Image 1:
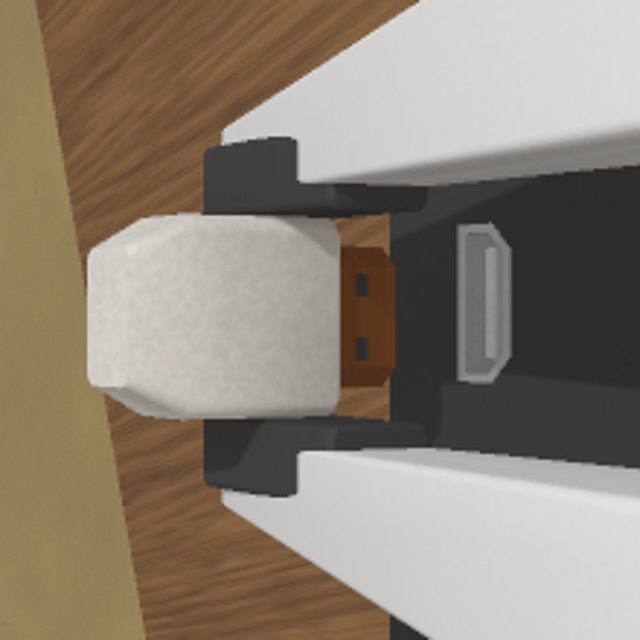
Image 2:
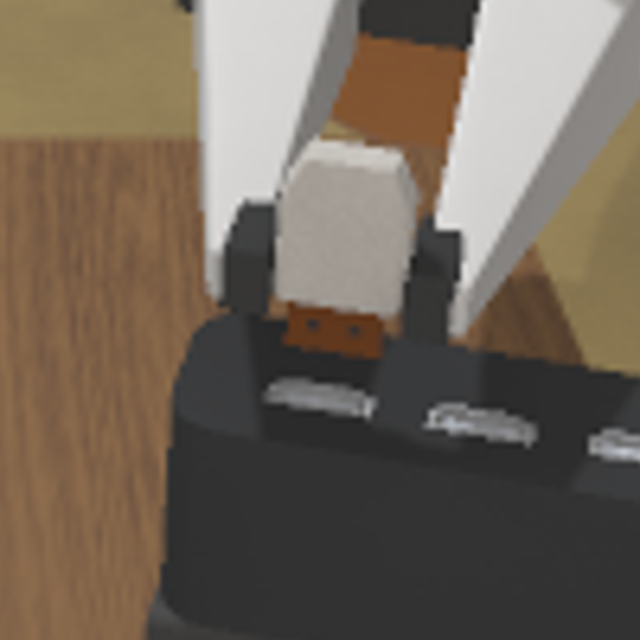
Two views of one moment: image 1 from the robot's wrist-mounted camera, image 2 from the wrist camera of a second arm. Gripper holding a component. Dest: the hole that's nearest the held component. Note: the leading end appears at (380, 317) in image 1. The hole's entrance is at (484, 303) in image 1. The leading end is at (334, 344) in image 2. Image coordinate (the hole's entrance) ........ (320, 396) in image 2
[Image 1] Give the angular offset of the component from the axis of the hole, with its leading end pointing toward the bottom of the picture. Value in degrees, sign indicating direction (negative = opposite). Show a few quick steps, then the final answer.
Leading end at (380, 317)
30 mm back along its center line: (122, 316)
If it were straight, that would be at (117, 317)
The difference has a component of 0.3 px toward the top of the picture
At about 10.64 px/mm, that's 0.3 / 10.64 = 0.0 mm
Its back end leans asin(0.0 / 30) = 0° that way
Answer: 0
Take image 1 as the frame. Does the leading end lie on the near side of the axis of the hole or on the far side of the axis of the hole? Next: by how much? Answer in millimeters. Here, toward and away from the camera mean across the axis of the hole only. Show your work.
Image 1: leading end at (380, 317), hole at (484, 303)
Image 2: leading end at (334, 344), hole at (320, 396)
Let g be the gap along the axis, d the offset away from image 1's camera, and s the offset downward in image 1
s ≈ 1.4 mm
In image 1 it looks 9.2 mm out along the axis: 0.71 g + 0.7 d = 9.2
In image 2 it looks 7.8 mm out along the axis: 0.82 g - 0.57 d - 0.06 s = 7.8
Solving: g = 11.0 mm, d = 2.0 mm
Answer: 2.0 mm to the far side
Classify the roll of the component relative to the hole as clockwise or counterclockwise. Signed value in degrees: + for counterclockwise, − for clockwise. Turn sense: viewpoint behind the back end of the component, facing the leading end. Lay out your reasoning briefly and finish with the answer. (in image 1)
Across its leading end, its midline runs from (380, 386) to (380, 247)
Matched to the hole, that would run from (380, 386) to (380, 247)
So it's rolled about 0°
Answer: 0
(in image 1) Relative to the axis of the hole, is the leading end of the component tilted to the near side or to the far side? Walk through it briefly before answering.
If it were straight, the component would be seen about 49° from end-on
It's seen about 47° from end-on
Its back end leans 49 - 47 = 2° to the near side, so its leading end points to the far side
Answer: Far side
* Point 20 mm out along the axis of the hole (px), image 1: (318, 302)
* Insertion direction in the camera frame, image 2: [-0.03, 0.82, 0.57]
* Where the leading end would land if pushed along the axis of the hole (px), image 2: (327, 405)
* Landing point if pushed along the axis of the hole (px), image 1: (469, 317)
